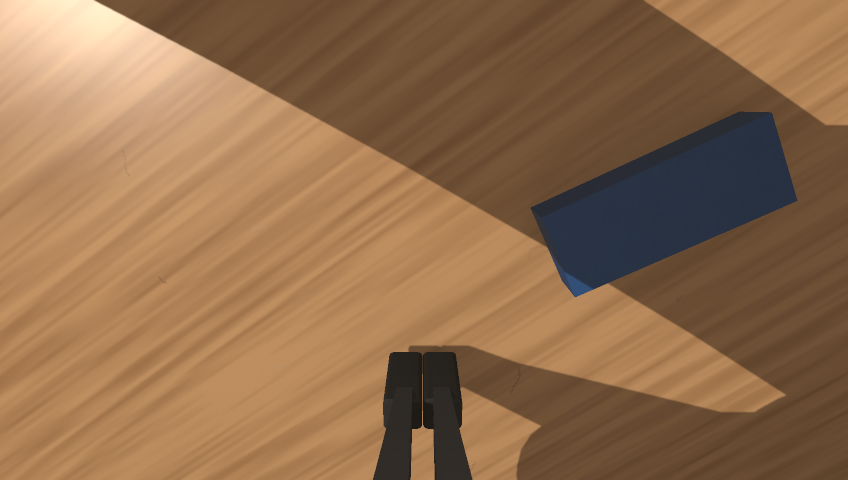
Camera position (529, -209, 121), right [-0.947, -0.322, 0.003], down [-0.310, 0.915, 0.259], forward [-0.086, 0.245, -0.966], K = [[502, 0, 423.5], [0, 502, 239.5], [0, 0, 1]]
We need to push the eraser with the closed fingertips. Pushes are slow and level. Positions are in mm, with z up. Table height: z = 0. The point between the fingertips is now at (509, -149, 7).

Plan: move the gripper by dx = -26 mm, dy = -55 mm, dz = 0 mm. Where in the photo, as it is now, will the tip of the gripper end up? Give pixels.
(605, 194)

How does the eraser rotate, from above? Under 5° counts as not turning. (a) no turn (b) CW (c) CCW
b
